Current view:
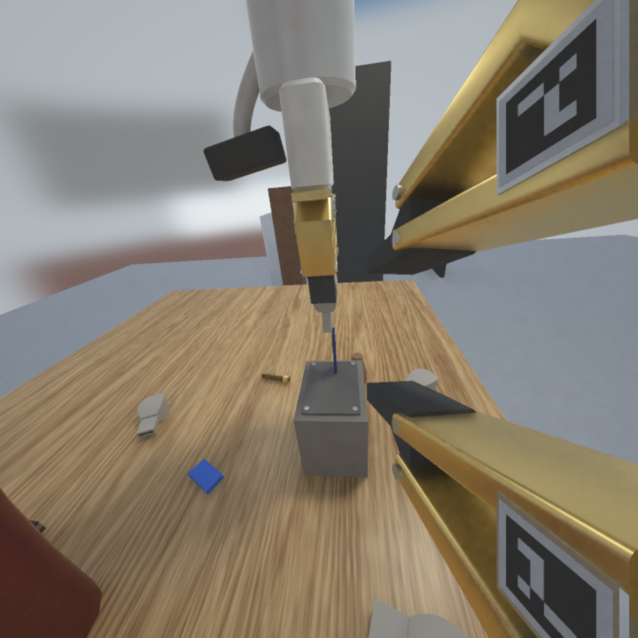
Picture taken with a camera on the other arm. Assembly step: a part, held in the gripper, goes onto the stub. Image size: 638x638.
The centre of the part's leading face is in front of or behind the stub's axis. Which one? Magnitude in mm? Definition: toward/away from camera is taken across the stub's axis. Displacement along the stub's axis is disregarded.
3.1 mm behind
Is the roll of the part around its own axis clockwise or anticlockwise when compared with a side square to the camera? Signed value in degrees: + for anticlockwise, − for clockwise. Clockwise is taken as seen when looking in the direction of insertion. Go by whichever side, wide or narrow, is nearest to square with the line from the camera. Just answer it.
-5
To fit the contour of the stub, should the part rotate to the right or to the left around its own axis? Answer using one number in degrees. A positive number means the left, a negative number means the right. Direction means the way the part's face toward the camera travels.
1
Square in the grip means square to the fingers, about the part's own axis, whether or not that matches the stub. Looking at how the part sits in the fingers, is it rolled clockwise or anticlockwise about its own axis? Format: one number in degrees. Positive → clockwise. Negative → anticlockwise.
0
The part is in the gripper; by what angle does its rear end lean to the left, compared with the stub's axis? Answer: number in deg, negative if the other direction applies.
0
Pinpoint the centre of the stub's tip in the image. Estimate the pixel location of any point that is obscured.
(333, 330)
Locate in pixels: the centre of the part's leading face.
(327, 327)
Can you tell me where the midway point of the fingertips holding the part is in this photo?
(324, 293)
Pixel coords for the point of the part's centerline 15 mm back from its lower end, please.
(326, 316)
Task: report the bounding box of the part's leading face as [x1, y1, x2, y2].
[323, 322, 332, 333]
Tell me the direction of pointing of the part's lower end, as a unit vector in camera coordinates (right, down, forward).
[0.08, 0.88, 0.47]
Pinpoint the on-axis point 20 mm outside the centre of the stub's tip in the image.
(332, 314)
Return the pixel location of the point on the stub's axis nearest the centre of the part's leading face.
(333, 328)
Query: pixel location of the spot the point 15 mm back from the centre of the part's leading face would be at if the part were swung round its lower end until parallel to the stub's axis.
(326, 316)
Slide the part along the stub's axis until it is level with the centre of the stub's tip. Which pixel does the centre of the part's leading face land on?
(328, 329)
